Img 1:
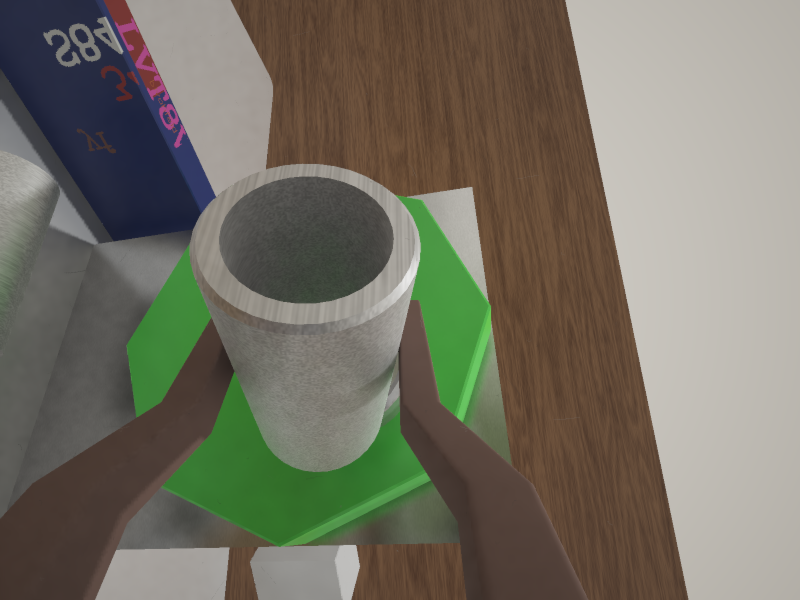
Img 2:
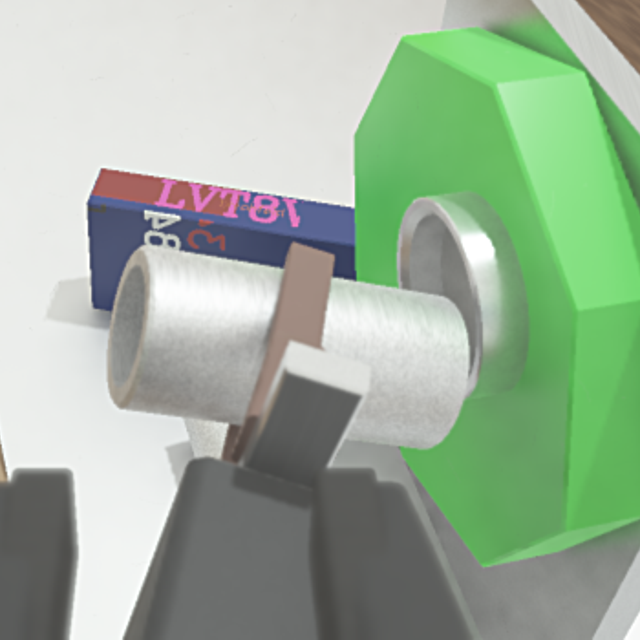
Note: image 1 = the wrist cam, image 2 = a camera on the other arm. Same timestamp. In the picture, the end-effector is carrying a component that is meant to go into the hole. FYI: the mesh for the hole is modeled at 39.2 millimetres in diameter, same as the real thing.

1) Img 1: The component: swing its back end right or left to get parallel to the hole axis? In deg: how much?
Left, 17°
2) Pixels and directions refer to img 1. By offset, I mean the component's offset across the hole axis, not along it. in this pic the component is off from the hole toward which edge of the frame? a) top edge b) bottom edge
b
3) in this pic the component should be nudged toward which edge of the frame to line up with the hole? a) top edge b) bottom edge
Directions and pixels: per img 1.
a
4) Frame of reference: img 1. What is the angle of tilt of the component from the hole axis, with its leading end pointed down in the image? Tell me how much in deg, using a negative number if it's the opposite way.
8
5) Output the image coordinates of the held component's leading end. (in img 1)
(321,408)
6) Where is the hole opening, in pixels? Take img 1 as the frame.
(337,353)
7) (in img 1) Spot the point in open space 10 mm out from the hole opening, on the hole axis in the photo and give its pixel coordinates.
(327,341)
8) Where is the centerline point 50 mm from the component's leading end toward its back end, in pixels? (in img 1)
(313,304)
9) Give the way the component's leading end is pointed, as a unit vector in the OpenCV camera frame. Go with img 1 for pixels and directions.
[-0.09, 0.57, 0.81]
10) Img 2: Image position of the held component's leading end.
(428,371)
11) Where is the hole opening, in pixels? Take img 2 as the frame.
(435,299)
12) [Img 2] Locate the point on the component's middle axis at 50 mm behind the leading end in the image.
(213,338)
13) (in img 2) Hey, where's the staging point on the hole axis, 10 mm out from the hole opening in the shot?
(394,305)
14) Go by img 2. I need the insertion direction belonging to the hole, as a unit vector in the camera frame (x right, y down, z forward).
[0.97, -0.14, 0.18]
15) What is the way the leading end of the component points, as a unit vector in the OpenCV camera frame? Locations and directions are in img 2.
[0.95, 0.17, 0.27]
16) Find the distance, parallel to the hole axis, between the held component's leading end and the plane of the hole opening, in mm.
8.9 mm
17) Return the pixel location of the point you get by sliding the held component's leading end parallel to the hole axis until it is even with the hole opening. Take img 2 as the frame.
(466,364)
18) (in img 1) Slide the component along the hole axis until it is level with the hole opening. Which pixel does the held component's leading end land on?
(331,414)
